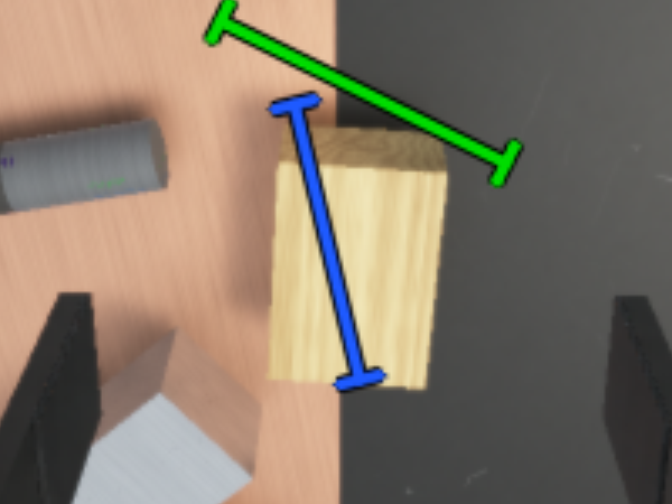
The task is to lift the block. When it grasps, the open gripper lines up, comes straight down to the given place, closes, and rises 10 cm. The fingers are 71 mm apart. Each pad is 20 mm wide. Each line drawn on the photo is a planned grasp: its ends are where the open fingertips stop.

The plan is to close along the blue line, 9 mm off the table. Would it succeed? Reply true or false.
true
